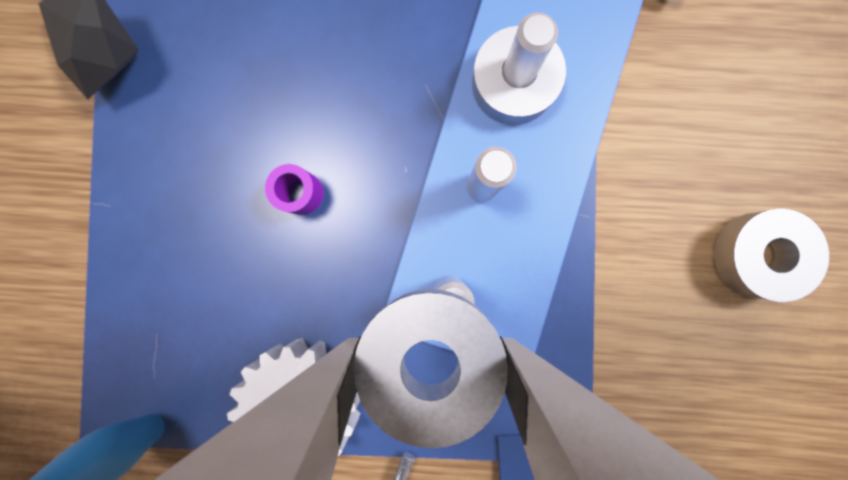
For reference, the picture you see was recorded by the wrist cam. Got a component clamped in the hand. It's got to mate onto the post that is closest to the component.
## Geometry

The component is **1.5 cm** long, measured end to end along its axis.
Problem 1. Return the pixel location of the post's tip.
x=453, y=303

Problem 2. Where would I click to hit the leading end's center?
x=431, y=357

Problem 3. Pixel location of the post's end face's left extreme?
x=438, y=303

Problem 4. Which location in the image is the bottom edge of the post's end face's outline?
x=453, y=318

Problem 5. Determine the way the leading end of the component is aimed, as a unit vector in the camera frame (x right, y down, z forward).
[0.03, 0.03, 1.00]

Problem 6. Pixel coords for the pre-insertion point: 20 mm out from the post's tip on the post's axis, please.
x=456, y=310

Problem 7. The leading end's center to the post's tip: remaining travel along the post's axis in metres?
Can't tell exactly when looking along the axis: probably 0.017 to 0.034 m. A side view would help.

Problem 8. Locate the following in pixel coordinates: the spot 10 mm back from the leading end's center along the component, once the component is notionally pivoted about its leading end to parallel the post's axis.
x=430, y=365

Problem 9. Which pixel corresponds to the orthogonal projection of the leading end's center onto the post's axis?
x=457, y=314

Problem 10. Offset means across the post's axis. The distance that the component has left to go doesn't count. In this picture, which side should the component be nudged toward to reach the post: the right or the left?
It should be nudged toward the right.

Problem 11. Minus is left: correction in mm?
8 mm

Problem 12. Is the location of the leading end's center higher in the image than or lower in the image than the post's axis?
lower

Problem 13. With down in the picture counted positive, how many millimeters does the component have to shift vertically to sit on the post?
-13 mm

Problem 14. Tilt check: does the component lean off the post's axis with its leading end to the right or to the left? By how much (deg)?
0°

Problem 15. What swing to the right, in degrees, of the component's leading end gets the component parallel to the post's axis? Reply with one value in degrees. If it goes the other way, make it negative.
0
